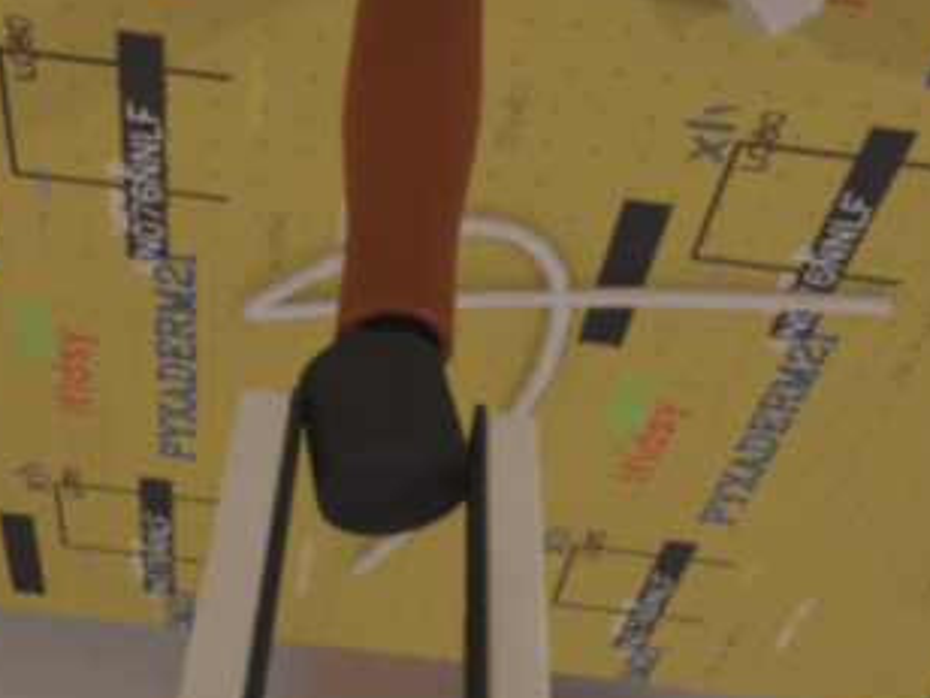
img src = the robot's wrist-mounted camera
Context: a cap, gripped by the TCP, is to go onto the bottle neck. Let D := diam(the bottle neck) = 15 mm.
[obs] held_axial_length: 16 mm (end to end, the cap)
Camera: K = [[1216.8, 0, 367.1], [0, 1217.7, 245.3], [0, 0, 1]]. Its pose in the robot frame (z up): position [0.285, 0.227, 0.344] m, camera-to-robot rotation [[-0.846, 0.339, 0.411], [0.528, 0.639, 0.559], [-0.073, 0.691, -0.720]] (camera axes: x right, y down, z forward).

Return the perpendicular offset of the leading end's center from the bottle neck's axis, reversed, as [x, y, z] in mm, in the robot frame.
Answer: [-2.8, 0.4, 0.0]
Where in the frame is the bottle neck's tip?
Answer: (393, 347)
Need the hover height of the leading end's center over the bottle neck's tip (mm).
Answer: 4.4
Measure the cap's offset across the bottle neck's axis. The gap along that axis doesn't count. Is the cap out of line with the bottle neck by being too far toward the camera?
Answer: No
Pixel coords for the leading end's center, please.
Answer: (370, 380)
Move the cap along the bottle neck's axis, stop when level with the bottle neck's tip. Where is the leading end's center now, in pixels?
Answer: (373, 352)
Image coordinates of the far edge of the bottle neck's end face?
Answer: (389, 386)
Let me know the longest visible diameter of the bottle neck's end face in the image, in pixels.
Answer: 121
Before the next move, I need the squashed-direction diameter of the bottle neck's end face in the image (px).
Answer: 80
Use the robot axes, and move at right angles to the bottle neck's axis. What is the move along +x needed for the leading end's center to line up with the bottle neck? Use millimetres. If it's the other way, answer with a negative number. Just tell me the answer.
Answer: -2.8
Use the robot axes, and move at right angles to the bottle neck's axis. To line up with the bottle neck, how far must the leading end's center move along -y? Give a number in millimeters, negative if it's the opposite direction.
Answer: -0.4
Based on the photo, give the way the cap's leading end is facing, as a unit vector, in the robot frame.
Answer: [0.22, -0.12, -0.97]
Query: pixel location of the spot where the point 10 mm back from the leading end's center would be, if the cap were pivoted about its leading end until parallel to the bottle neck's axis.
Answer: (364, 446)
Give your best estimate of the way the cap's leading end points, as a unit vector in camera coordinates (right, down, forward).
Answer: [-0.17, -0.67, 0.72]
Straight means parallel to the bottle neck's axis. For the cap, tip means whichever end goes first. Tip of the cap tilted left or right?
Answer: Left
